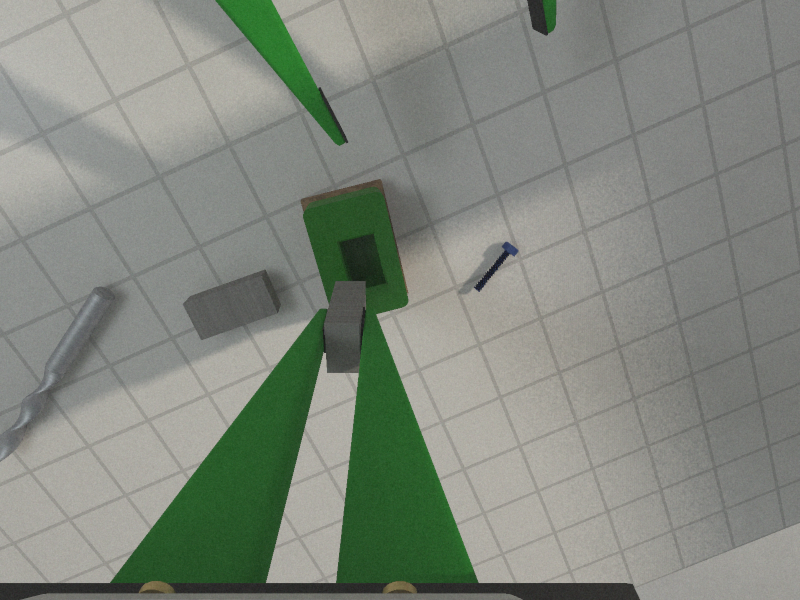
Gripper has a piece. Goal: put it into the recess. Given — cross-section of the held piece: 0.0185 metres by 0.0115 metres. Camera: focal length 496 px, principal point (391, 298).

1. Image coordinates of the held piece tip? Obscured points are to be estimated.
(351, 302)
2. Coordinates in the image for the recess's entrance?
(363, 263)
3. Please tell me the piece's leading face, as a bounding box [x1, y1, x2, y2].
[335, 280, 366, 323]
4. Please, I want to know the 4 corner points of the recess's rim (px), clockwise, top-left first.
(338, 242), (373, 233), (386, 283), (352, 292)
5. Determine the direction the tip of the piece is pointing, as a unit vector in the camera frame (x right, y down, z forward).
[0.00, -0.41, 0.91]
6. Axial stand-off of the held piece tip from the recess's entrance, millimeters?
Unclear from nearly end-on: probably 0 to 21 mm. A side view would settle it.
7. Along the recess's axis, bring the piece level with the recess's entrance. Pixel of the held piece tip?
(351, 295)
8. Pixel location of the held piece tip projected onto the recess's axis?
(363, 268)
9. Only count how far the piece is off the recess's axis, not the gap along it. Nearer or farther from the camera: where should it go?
nearer
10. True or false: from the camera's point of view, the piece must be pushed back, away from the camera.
False
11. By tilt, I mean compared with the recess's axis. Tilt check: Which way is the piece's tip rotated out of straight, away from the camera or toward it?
The tip is rotated 6° toward the camera.
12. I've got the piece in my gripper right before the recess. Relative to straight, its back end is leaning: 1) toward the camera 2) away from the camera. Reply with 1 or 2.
2
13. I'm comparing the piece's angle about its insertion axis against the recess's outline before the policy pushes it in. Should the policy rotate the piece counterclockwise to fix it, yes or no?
Yes.
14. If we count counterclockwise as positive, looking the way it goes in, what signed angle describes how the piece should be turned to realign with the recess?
13°
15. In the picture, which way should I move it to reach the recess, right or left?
right
